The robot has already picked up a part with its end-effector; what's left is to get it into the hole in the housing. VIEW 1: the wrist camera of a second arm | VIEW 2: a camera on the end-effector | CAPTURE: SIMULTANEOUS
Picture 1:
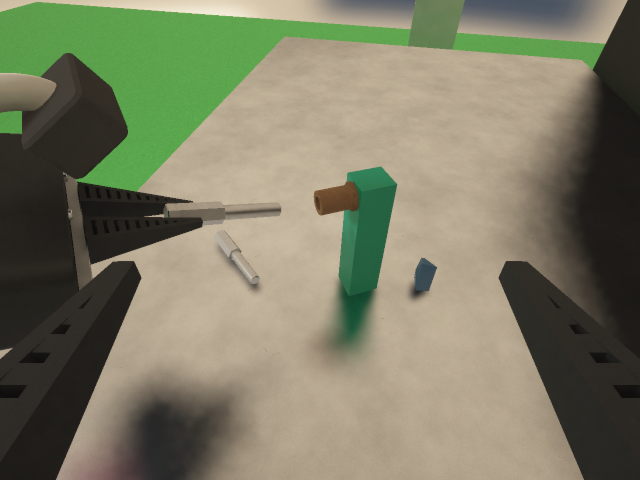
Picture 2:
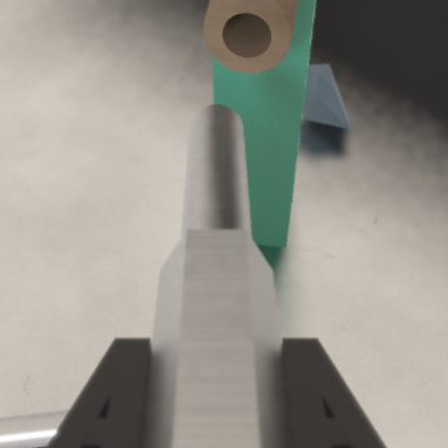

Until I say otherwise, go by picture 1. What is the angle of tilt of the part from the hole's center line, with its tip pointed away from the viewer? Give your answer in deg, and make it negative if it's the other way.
18.0
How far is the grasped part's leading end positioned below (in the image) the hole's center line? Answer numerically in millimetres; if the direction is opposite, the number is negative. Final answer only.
-1.5
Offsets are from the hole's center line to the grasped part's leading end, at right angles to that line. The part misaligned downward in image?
No
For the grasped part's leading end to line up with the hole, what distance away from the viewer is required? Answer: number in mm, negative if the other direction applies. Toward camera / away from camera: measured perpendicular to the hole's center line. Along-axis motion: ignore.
-1.0
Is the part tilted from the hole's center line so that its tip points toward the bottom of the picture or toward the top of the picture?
down
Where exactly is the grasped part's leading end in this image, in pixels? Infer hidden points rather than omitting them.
(279, 209)
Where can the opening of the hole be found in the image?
(317, 203)
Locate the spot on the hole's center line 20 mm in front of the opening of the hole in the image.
(291, 208)
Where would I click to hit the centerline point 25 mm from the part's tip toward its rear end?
(245, 211)
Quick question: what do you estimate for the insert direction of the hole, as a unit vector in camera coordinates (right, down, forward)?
[0.94, -0.22, 0.27]
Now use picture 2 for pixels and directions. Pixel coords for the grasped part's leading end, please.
(216, 128)
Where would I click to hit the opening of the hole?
(246, 36)
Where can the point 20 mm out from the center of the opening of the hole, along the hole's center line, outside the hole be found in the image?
(232, 100)
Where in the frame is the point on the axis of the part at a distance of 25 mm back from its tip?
(216, 201)
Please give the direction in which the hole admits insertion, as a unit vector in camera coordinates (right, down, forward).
[0.16, -0.83, 0.53]
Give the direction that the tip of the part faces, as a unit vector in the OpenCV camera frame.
[0.00, -0.65, 0.76]
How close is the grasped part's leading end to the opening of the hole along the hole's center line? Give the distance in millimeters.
28.4 mm
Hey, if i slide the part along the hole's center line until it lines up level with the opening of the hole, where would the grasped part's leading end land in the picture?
(238, 33)
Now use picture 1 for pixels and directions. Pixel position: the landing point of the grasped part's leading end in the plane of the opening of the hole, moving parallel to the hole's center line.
(316, 201)
